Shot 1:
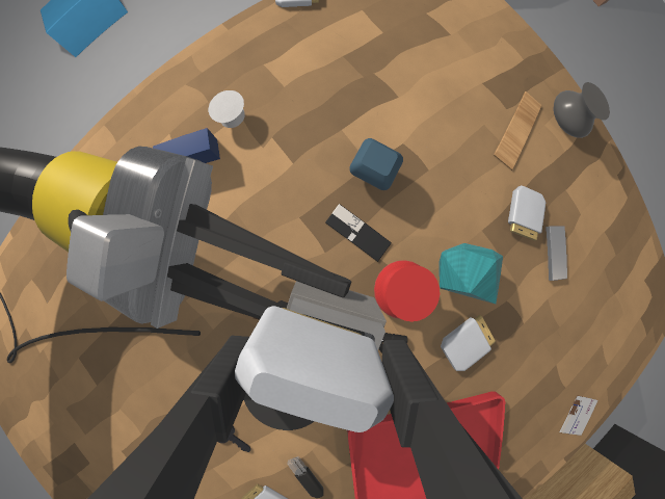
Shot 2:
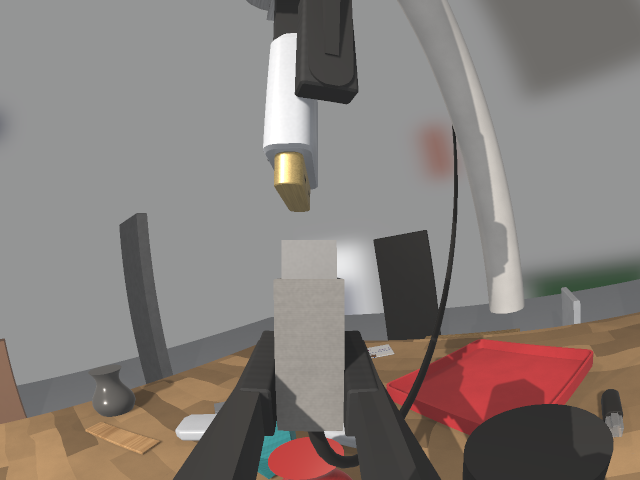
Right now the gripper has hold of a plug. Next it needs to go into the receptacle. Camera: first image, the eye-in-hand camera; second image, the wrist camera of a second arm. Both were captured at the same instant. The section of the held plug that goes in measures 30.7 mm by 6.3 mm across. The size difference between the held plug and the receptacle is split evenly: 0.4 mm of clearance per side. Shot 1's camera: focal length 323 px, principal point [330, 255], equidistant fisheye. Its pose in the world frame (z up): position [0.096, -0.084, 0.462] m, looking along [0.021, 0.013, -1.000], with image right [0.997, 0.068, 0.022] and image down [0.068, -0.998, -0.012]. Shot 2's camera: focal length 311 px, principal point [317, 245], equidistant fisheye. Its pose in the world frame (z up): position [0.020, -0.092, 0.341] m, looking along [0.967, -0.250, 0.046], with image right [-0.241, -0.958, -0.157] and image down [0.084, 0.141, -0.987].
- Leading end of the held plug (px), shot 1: [318, 329]
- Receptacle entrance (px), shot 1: [334, 332]
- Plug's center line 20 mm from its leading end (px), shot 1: [317, 355]
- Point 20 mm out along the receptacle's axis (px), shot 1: [335, 356]
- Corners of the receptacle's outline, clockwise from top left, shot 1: [296, 311], [377, 335], [370, 351], [290, 328]
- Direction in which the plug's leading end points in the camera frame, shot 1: [-0.01, -0.15, 0.99]
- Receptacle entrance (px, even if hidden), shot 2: [310, 246]
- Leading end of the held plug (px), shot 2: [294, 200]
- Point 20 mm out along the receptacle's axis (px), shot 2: [310, 176]
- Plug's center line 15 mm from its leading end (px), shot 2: [295, 146]
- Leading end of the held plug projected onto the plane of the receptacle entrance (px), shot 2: [294, 244]
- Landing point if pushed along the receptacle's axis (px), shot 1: [319, 317]
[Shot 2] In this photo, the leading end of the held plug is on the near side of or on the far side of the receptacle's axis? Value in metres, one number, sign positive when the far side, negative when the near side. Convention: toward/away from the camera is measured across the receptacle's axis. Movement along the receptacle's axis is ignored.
-0.007
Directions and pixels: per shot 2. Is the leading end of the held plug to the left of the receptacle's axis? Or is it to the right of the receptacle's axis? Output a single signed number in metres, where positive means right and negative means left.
-0.004
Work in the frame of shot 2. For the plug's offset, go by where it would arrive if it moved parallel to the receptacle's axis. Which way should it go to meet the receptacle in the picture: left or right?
Right
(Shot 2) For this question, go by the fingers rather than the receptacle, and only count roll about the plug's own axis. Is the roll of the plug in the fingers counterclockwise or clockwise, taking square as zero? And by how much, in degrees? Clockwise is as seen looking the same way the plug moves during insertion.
Clockwise, 19°
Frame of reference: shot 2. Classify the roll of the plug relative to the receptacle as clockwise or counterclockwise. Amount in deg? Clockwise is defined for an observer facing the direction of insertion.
Clockwise, 2°
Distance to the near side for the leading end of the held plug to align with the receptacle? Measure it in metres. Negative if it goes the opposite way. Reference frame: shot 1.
-0.006
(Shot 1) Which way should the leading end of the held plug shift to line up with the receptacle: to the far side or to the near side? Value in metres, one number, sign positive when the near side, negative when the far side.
-0.006
